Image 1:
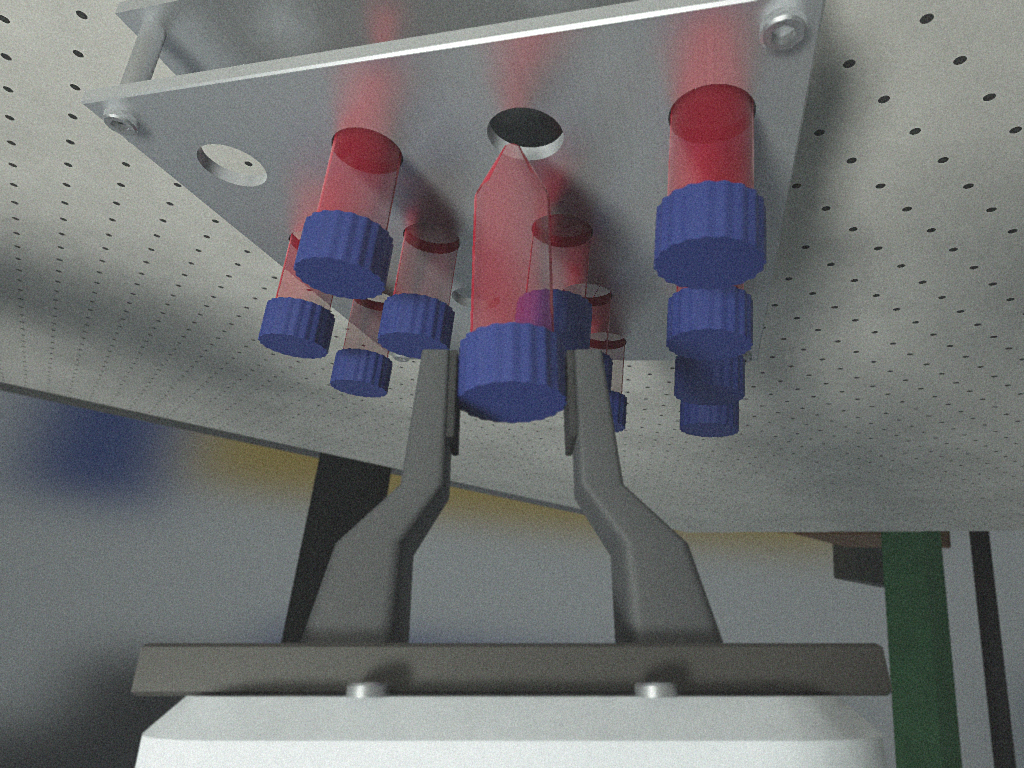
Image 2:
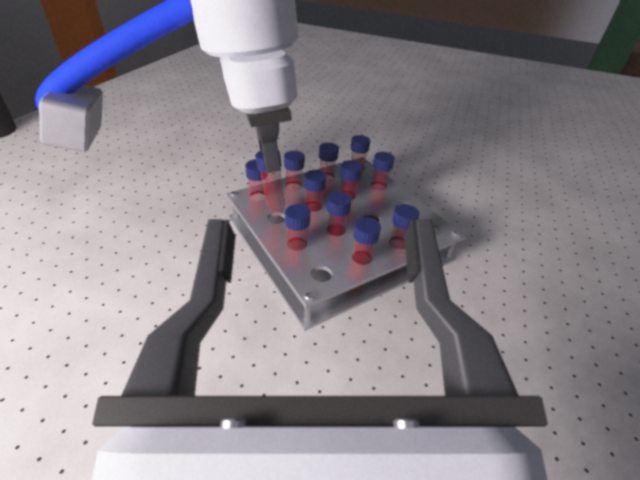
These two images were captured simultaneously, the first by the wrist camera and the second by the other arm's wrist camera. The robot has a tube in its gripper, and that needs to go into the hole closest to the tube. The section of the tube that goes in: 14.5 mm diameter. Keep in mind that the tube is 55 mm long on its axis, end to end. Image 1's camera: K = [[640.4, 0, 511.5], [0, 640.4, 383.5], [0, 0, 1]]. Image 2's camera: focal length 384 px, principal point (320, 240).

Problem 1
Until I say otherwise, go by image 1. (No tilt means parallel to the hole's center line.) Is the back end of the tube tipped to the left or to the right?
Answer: right
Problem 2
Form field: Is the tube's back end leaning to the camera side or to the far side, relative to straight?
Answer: The back end leans 7° to the camera side.
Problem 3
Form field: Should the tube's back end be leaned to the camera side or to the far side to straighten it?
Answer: The back end should be leaned 7° to the far side.
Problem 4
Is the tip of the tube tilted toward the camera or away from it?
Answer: away
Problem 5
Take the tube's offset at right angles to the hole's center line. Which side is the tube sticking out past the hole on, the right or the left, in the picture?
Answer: left
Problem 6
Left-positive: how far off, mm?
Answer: 2 mm
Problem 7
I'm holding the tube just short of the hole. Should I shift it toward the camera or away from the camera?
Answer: I should shift it toward the camera.
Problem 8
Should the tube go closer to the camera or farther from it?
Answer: Closer
